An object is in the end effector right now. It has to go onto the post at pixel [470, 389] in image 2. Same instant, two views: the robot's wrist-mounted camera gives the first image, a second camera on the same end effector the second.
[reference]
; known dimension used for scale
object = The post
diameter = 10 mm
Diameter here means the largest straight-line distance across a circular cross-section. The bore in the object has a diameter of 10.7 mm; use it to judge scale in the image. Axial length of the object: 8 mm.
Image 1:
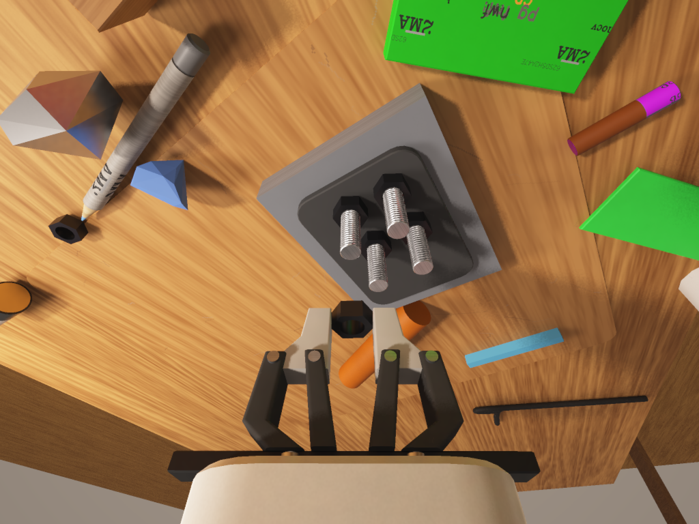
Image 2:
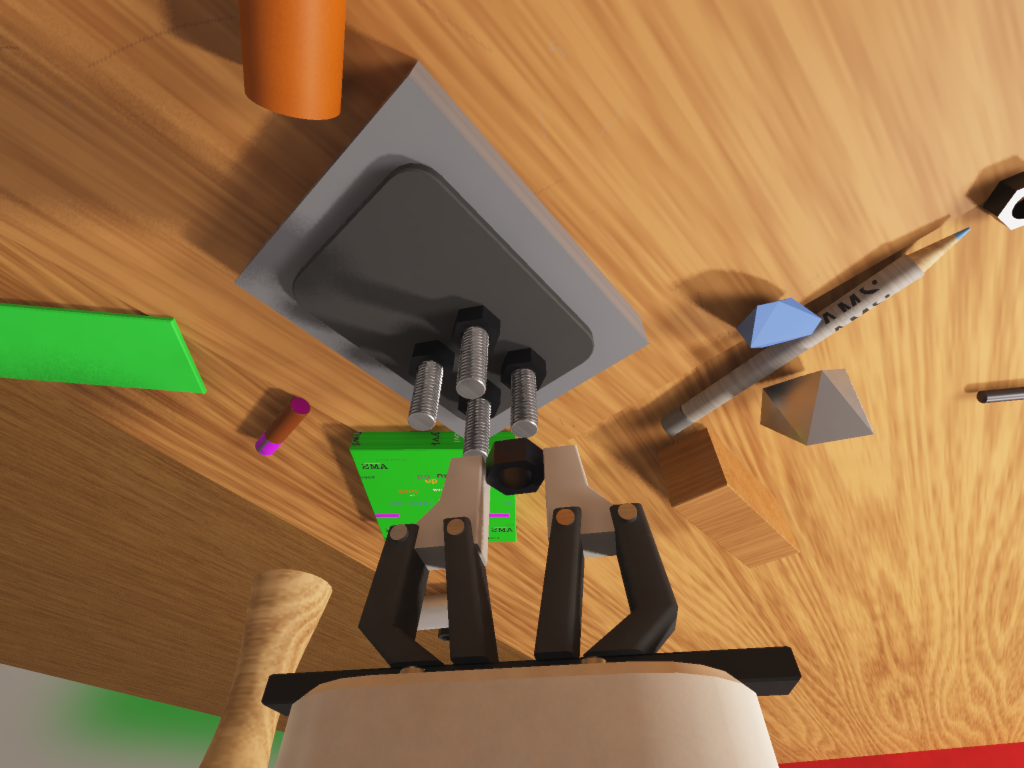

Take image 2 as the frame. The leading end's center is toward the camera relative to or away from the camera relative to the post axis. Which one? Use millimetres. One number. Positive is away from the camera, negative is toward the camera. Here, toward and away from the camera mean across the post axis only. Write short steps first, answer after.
Image 2: leading end at (515, 455), post at (470, 389)
Image 1: leading end at (352, 311), post at (378, 286)
Let g be the gap along the axis, d the offset away from image 2's camera, and s the offset to the right in image 2
s ≈ 14.9 mm
In image 2 it looks 18.6 mm out along the axis: 0.7 g + 0.71 d - 0.05 s = 18.6
In image 1 it looks 10.4 mm out along the axis: 0.74 g - 0.63 d - 0.22 s = 10.4
Solving: g = 22.7 mm, d = 4.9 mm
So: 4.9

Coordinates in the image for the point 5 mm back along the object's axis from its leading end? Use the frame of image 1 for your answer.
(352, 320)

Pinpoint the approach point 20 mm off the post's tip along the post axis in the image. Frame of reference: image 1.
(380, 318)

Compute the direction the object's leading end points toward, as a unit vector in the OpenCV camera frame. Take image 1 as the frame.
[0.00, -0.70, 0.72]

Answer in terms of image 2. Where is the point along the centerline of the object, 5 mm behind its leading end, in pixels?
(515, 468)

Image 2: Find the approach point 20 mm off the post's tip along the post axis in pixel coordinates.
(466, 436)

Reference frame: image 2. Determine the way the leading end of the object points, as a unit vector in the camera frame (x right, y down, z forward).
[0.00, -0.70, 0.72]

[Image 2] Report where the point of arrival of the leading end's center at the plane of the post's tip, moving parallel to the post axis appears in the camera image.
(515, 401)

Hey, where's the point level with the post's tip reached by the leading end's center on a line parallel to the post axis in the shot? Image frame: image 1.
(352, 275)

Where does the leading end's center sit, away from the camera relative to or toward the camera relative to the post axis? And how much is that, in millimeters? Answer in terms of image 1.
Toward, 8.9 mm

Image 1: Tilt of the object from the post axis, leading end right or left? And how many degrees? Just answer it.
0°

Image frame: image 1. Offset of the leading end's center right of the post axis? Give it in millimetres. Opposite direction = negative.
-12.9

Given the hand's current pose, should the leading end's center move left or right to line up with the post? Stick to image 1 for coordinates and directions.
Right
